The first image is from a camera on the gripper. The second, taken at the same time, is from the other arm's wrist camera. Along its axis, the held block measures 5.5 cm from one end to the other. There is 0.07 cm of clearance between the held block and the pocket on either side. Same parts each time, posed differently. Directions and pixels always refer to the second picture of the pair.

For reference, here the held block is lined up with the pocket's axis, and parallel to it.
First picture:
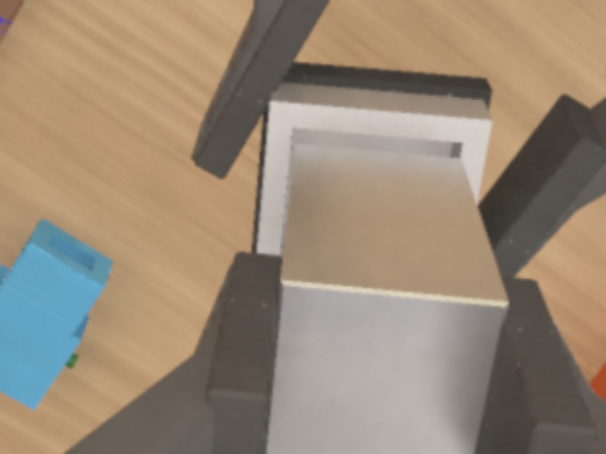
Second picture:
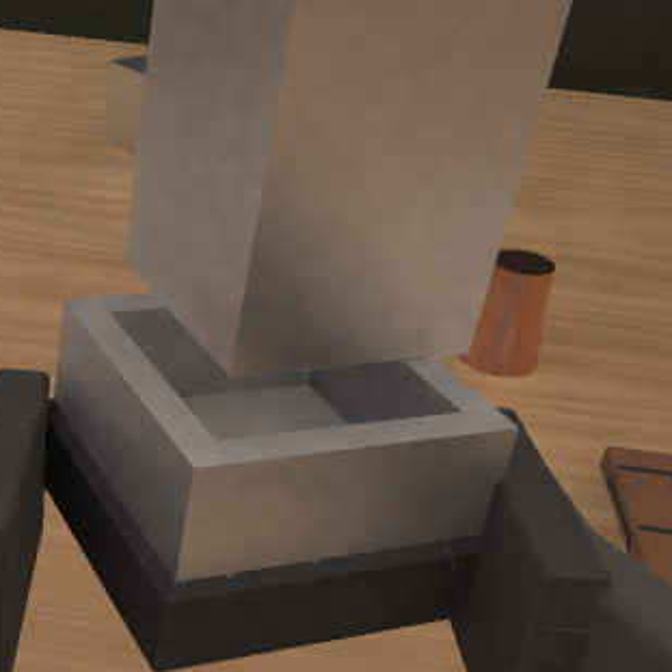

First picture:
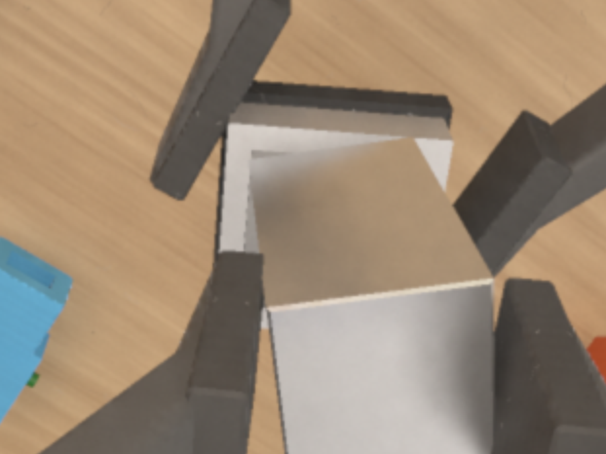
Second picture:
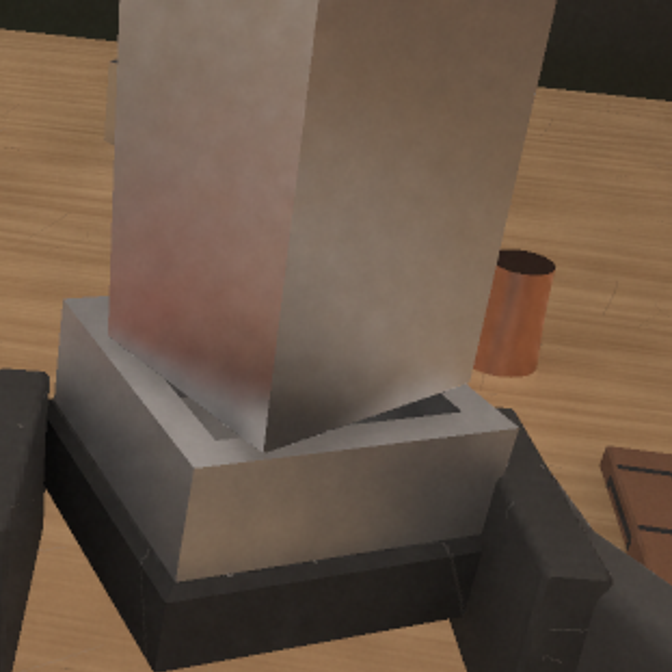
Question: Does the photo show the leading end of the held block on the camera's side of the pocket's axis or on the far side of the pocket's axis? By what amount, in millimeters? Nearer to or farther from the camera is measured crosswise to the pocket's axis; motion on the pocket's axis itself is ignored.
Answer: camera's side, 3.0 mm
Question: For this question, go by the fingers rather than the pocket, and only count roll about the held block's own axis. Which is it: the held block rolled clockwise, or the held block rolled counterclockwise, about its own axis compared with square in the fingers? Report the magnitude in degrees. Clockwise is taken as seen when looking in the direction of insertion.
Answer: counterclockwise, 11.4 deg
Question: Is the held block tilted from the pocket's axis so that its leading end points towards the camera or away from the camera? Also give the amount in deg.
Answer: away, 2.1 deg
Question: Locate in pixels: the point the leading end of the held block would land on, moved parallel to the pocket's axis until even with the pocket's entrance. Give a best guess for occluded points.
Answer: [281, 373]
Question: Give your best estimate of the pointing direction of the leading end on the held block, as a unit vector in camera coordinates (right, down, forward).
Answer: [-0.02, 0.82, 0.57]

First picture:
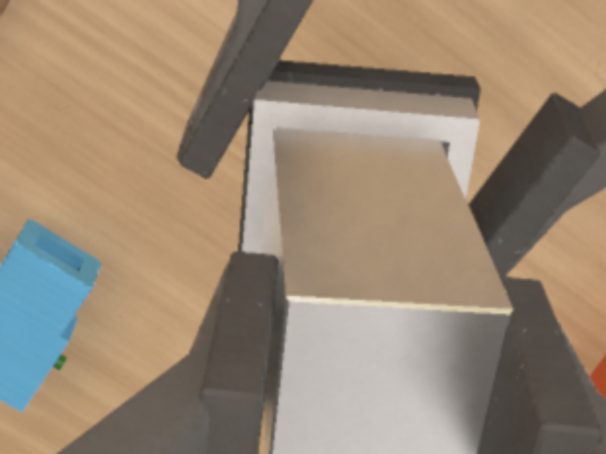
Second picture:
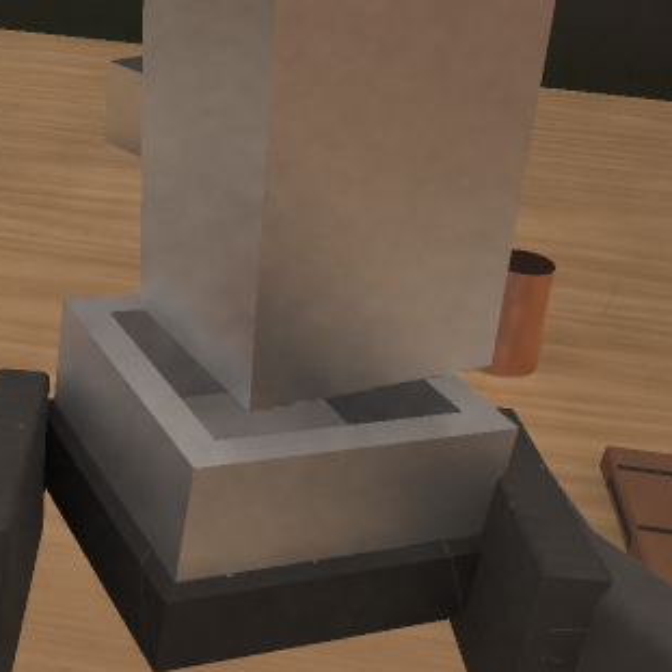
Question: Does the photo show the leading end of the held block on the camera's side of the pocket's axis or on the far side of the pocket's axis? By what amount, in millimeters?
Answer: camera's side, 0.9 mm
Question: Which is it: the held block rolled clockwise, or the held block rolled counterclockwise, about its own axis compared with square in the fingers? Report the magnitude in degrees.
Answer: clockwise, 0.2 deg
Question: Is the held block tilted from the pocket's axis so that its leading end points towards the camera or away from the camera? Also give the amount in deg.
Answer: towards, 0.6 deg
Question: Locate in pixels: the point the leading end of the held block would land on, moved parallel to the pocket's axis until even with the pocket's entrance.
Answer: [299, 367]
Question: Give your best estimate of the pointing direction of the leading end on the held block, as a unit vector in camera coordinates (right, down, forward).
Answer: [0.01, 0.85, 0.52]

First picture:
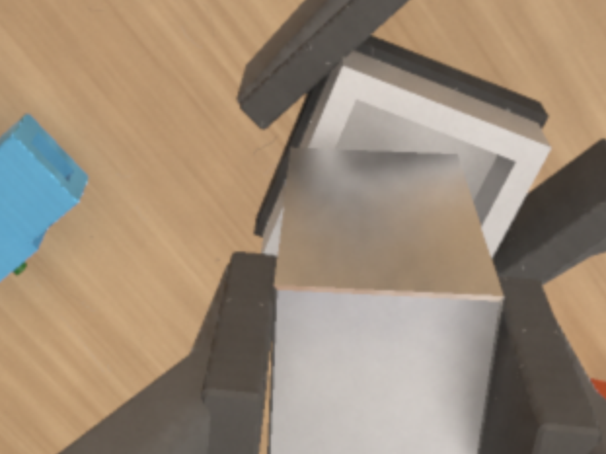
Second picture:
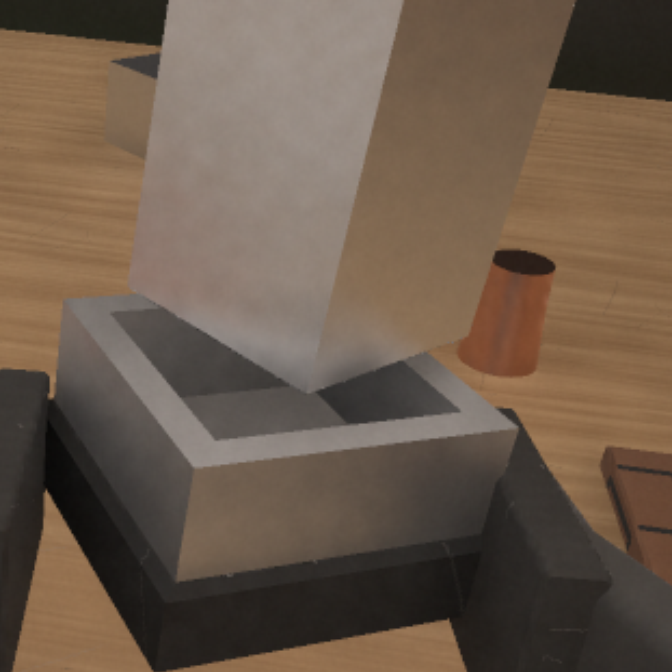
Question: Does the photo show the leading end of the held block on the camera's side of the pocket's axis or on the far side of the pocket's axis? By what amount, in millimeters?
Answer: far side, 5.9 mm
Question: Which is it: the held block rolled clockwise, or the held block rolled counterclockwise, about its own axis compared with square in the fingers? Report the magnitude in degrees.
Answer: counterclockwise, 2.9 deg
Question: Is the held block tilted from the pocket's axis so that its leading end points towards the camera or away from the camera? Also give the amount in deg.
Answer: away, 0.4 deg
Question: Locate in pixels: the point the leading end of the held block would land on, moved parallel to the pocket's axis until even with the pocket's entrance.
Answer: [291, 338]
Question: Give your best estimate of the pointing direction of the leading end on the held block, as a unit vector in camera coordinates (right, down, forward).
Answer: [-0.12, 0.82, 0.56]

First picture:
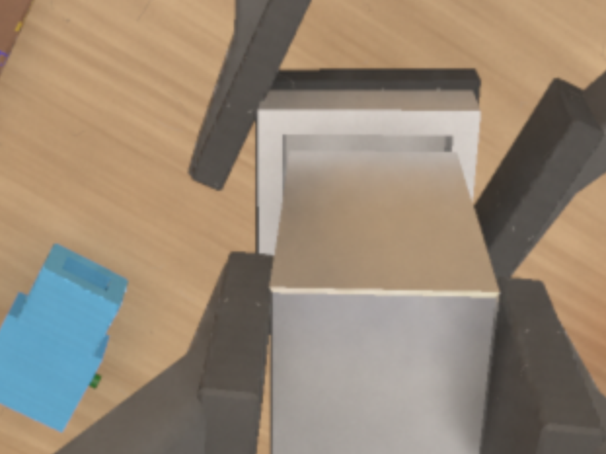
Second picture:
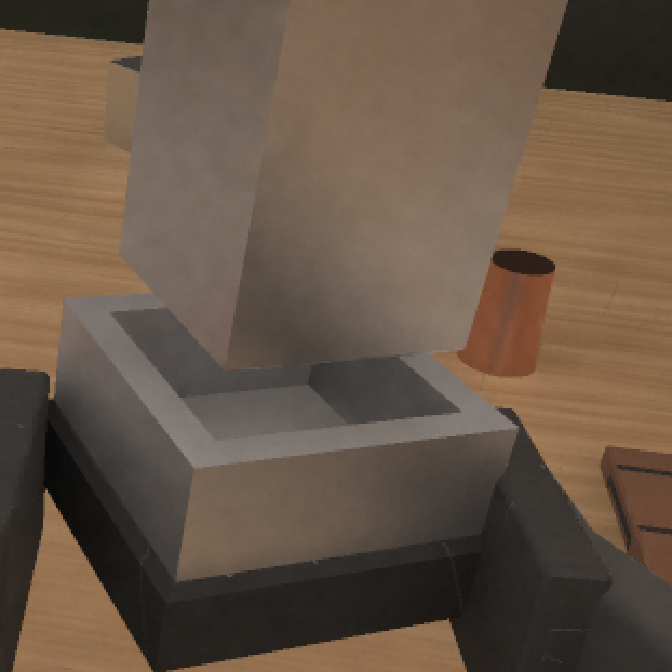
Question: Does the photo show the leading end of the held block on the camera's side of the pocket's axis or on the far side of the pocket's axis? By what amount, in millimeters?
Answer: camera's side, 0.4 mm
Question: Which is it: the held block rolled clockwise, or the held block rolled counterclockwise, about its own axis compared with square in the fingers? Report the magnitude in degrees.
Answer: counterclockwise, 5.0 deg
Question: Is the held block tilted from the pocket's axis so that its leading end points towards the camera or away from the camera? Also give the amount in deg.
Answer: 0.0 deg
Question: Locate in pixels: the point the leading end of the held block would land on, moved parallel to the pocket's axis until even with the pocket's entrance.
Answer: [272, 360]
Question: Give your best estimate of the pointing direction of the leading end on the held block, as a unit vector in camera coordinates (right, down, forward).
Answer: [-0.10, 0.83, 0.55]

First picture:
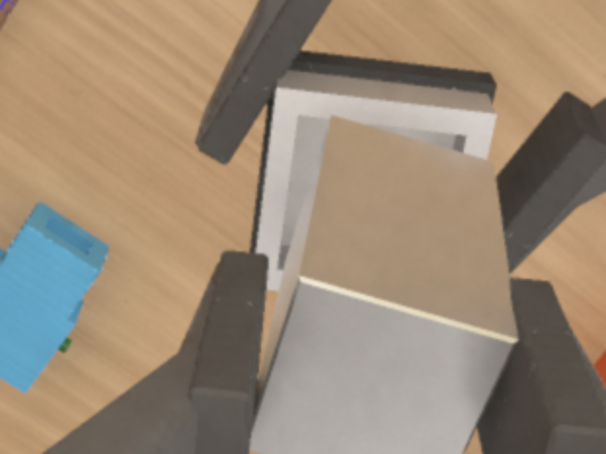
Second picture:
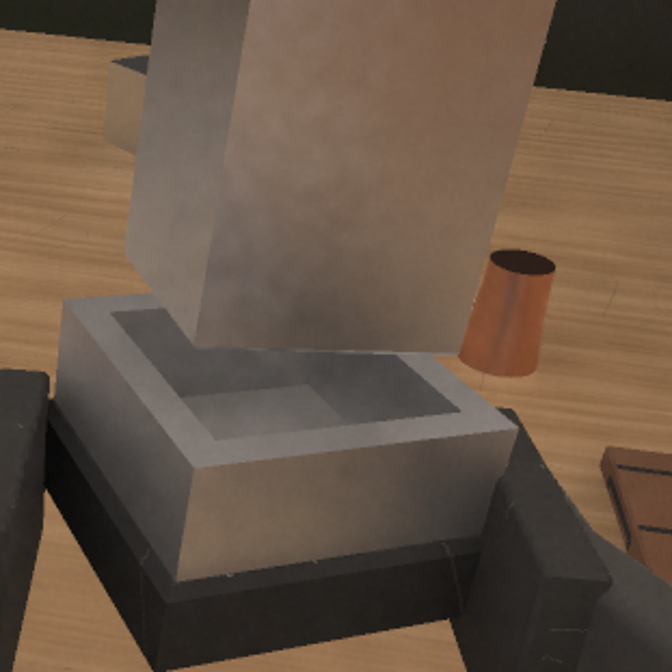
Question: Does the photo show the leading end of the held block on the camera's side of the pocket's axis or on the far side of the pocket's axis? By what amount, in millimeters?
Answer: camera's side, 2.9 mm
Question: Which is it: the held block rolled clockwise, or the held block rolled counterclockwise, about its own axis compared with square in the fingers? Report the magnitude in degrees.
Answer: clockwise, 10.3 deg
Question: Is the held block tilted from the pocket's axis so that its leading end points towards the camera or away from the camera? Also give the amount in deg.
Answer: towards, 5.6 deg
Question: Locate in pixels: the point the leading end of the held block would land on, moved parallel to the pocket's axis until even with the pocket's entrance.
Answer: [267, 370]
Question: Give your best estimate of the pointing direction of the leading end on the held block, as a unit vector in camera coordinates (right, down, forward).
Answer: [-0.12, 0.88, 0.47]
